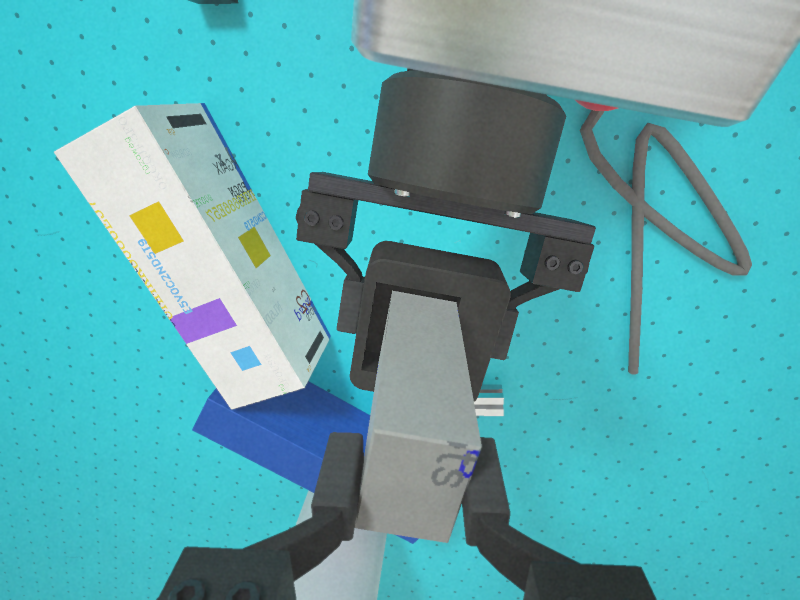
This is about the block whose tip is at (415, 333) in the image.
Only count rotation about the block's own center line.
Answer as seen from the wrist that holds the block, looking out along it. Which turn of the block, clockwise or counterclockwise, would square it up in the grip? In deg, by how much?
counterclockwise, 10 deg

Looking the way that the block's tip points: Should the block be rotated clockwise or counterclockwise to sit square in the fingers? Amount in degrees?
counterclockwise, 10 deg

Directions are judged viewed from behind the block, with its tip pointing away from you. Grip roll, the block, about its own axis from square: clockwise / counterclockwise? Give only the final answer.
clockwise

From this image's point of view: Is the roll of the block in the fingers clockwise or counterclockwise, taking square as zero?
clockwise

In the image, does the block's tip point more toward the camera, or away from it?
away
